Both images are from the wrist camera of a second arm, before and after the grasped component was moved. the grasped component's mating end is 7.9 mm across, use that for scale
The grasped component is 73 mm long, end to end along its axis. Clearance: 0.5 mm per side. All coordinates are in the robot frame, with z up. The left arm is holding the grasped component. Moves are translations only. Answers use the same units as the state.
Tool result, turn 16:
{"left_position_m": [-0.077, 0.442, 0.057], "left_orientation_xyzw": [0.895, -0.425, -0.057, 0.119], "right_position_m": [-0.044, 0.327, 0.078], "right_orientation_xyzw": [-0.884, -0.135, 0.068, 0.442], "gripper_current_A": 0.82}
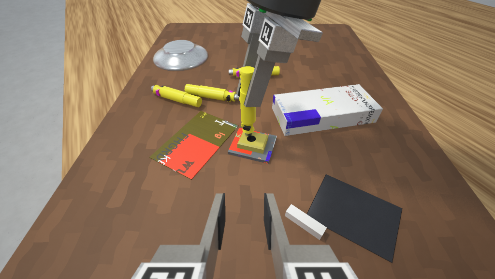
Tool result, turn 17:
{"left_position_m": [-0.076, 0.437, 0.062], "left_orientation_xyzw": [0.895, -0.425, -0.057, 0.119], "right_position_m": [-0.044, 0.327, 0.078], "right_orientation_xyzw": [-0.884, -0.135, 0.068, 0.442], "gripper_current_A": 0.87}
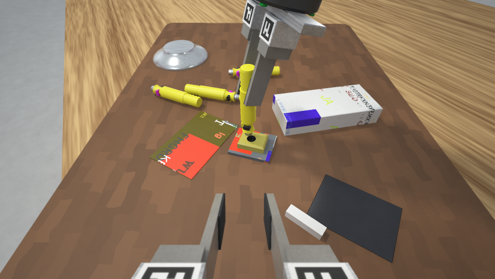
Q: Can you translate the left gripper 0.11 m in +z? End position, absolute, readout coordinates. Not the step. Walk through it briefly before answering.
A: Now at [-0.076, 0.437, 0.062]
Move by [0.000, 0.000, 0.110]
x: -0.076 + 0.000 = -0.076
y: 0.437 + 0.000 = 0.437
z: 0.062 + 0.110 = 0.172
So: [-0.076, 0.437, 0.172]
